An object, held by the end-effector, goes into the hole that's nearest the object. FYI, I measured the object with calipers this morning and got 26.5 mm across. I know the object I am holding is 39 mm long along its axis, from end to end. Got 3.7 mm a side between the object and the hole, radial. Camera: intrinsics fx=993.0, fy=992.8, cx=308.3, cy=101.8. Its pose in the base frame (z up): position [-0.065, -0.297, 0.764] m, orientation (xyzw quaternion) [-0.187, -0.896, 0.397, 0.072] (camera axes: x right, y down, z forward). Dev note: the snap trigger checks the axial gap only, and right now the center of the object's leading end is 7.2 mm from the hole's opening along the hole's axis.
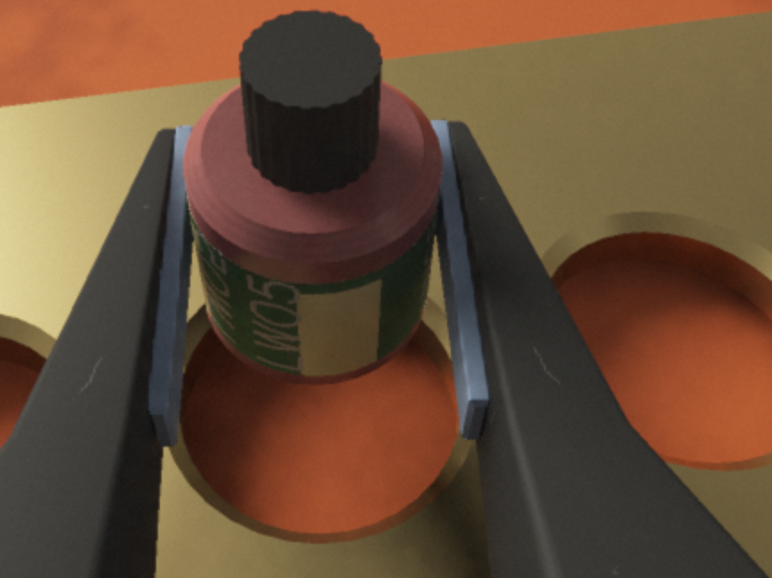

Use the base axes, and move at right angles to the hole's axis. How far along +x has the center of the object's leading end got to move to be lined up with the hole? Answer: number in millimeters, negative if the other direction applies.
3
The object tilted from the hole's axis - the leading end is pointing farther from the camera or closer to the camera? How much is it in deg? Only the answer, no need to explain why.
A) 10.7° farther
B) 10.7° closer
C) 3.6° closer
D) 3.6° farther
D
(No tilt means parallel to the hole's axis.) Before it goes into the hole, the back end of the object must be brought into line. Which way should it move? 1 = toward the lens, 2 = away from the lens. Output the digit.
2
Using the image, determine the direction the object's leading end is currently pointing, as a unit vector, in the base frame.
[-0.02, -0.06, -1.00]
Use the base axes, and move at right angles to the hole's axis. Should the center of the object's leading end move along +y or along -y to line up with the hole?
+y
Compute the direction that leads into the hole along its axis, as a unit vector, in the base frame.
[0.00, 0.00, -1.00]
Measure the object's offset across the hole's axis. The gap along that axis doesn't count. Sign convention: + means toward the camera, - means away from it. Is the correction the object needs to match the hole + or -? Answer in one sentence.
The correction is +.
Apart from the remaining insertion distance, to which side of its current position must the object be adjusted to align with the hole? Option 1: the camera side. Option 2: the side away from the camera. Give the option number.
1
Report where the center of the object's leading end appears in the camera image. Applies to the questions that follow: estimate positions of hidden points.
(315, 292)
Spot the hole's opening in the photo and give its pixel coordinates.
(319, 384)
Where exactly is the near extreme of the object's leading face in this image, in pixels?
(317, 377)
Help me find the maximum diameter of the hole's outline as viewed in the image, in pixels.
285
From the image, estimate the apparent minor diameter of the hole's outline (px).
252
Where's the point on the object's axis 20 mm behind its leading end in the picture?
(313, 188)
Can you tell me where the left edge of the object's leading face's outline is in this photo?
(223, 294)
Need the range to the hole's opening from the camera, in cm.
12.3 cm
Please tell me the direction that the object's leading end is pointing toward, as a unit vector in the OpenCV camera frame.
[0.02, 0.69, 0.72]
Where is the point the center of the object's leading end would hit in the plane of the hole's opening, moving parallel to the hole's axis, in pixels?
(316, 327)
